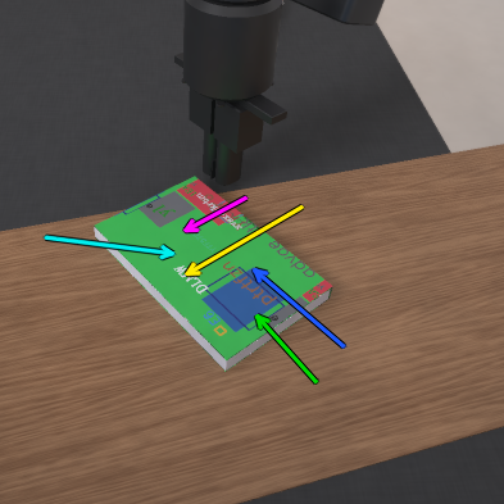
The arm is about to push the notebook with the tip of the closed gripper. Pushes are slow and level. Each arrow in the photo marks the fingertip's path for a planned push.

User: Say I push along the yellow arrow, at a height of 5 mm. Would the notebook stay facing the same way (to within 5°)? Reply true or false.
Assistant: true
